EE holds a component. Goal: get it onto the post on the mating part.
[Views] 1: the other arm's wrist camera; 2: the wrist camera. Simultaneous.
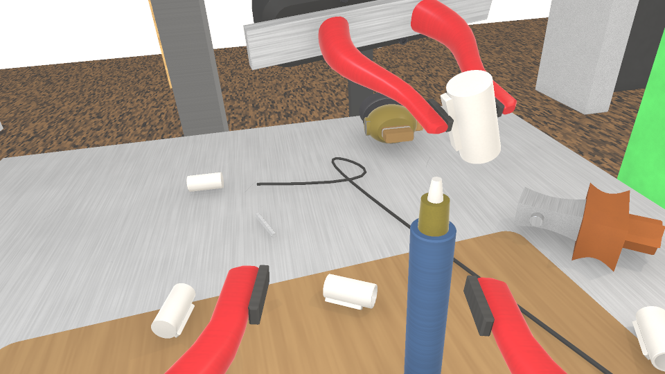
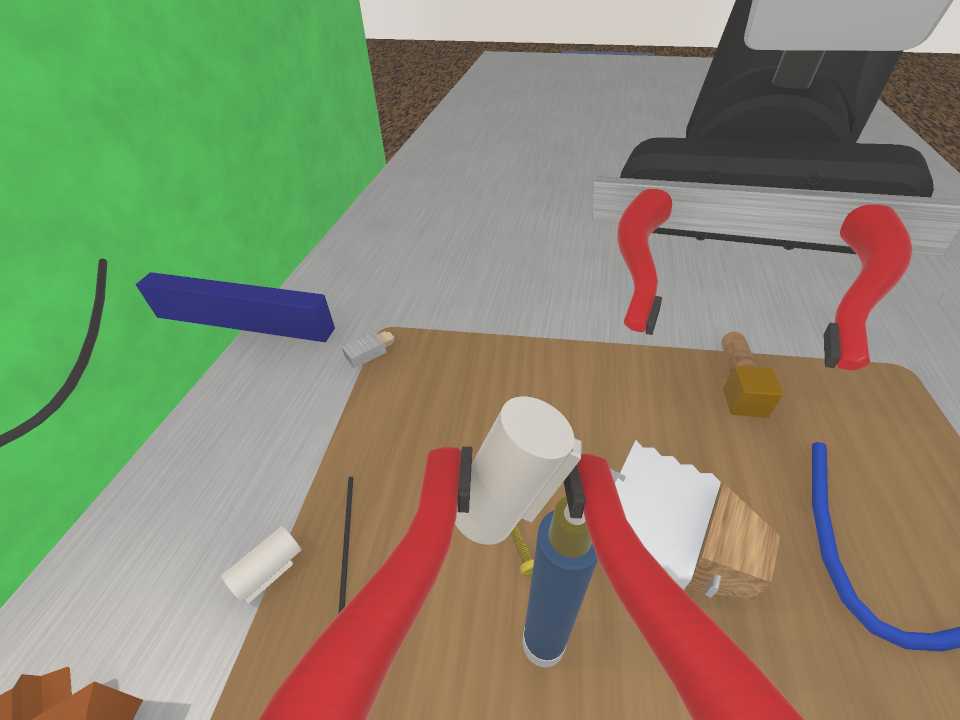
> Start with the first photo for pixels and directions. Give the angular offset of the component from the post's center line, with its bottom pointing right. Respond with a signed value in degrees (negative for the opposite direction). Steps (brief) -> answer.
Bottom at (480, 150)
30 mm back along its center line: (469, 88)
If it were straight, that would be at (489, 76)
The difference has a component of 19.0 px left
At about 2.93 px/mm, that's 19.0 / 2.93 = 6.5 mm
Its rear end leans asin(6.5 / 30) = 13° that way, so its bottom points right
So: 13

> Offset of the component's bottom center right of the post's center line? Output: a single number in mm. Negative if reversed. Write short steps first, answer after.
Bottom at (480, 150), post at (436, 179)
Gap along the axis ≈ 3.5 mm
Pushed straight on, it lands at (479, 158)
Its miss has a component of 39.8 px right
Scale that way ≈ 2.68 px/mm
Offset = 39.8 / 2.68 = 14.9 mm
So: 14.9

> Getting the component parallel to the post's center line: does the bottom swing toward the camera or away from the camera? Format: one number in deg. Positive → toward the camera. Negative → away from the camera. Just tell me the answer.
18

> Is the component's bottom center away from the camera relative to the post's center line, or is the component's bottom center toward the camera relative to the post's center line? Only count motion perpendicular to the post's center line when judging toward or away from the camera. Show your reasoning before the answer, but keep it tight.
The first photo: bottom at (480, 150), post at (436, 179)
The second photo: bottom at (481, 513), post at (579, 497)
Let g be the gap along the axis, d the offset away from the first photo's camera, and s the offset to the right in the first photo
s ≈ 14.9 mm
In the first photo it looks 12.5 mm out along the axis: 0.87 g + 0.48 d - 0.02 s = 12.5
In the second photo it looks -10.5 mm out along the axis: 0.5 g - 0.82 d + 0.29 s = -10.5
Solving: g = 3.5 mm, d = 20.2 mm
So: away

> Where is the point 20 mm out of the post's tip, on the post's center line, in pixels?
(440, 129)

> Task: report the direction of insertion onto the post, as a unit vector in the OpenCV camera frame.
[0.06, 0.86, 0.50]

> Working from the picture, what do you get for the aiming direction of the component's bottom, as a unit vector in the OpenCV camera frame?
[0.35, 0.67, 0.65]

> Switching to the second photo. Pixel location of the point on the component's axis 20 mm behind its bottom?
(514, 463)

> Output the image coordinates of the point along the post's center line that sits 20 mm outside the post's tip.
(591, 451)

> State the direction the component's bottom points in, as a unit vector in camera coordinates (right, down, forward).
[-0.33, 0.73, 0.60]

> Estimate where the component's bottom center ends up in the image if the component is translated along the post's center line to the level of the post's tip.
(482, 520)

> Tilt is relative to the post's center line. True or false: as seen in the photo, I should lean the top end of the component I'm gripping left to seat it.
True

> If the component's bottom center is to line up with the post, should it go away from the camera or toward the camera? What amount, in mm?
away, 10.1 mm

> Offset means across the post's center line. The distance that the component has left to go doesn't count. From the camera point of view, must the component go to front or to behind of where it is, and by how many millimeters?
To behind, 10.1 mm

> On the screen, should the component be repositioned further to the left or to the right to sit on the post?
It should be repositioned further to the right.
